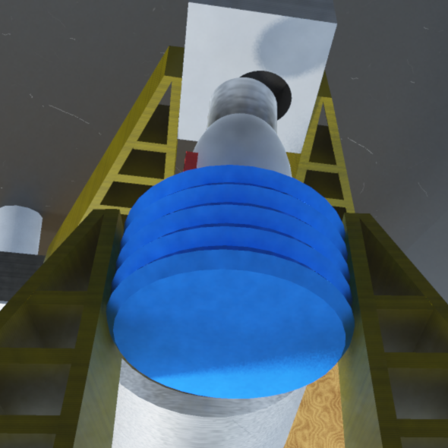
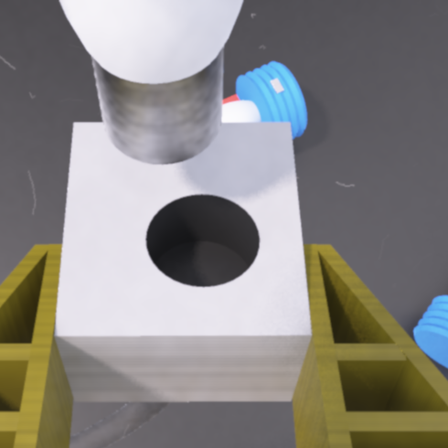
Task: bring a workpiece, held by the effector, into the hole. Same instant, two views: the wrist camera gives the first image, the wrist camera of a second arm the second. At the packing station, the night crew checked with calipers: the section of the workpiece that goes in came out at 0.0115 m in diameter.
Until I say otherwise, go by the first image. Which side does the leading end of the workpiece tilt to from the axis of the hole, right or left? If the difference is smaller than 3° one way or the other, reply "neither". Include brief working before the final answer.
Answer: Leading end at (243, 105)
30 mm back along its center line: (235, 234)
If it were straight, that would be at (242, 234)
The difference has a component of 7.3 px left
At about 7.19 px/mm, that's 7.3 / 7.19 = 1.0 mm
Its back end leans asin(1.0 / 30) = 2° that way, so its leading end points right
So: neither
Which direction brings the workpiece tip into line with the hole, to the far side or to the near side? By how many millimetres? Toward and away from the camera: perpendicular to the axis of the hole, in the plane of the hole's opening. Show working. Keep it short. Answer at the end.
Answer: The first image: leading end at (243, 105), hole at (259, 99)
The second image: leading end at (163, 121), hole at (202, 238)
Let g be the gap along the axis, d the offset away from the first image's camera, and s the offset to the right in the first image
s ≈ -3.0 mm
In the first image it looks 1.0 mm out along the axis: 0.57 g + 0.82 d + 0.02 s = 1.0
In the second image it looks 11.2 mm out along the axis: 0.59 g - 0.79 d + 0.18 s = 11.2
Solving: g = 11.2 mm, d = -6.5 mm
So: 6.5 mm to the far side
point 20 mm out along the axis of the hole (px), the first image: (261, 169)
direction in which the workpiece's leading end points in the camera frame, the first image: [0.04, -0.77, 0.64]
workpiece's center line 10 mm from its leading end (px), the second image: (156, 36)
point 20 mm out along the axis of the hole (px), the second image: (208, 95)
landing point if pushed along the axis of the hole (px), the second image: (165, 195)
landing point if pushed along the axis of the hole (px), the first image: (243, 68)
